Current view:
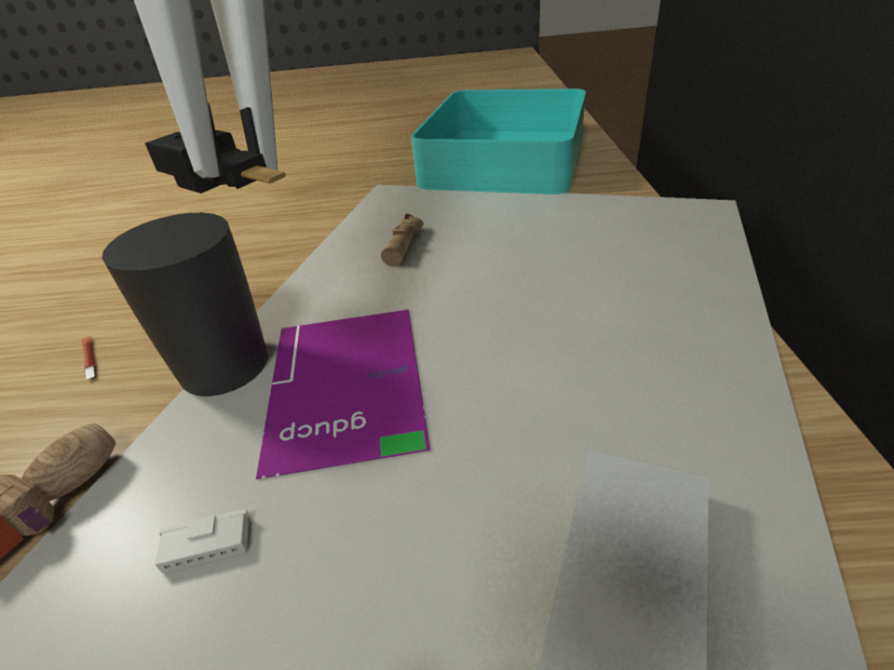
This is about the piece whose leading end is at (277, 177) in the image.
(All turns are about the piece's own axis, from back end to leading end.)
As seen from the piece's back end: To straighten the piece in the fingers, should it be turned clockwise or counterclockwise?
counterclockwise

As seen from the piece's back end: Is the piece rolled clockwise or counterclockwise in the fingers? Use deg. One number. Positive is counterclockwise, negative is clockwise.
-19

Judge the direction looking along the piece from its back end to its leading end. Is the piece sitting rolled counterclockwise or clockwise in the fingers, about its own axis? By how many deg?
19 deg clockwise
